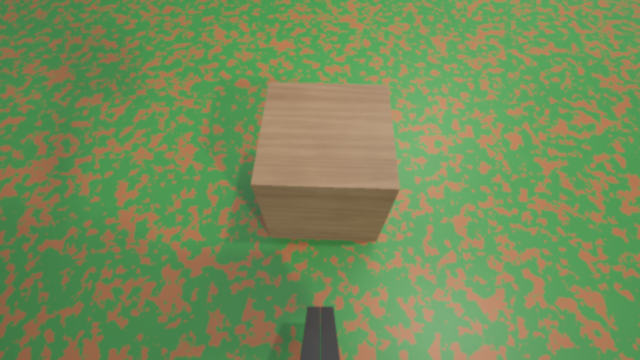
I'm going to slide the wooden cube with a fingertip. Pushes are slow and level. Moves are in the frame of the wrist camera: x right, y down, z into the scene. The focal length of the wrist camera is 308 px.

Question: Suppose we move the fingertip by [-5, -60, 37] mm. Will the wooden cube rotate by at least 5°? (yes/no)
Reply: yes
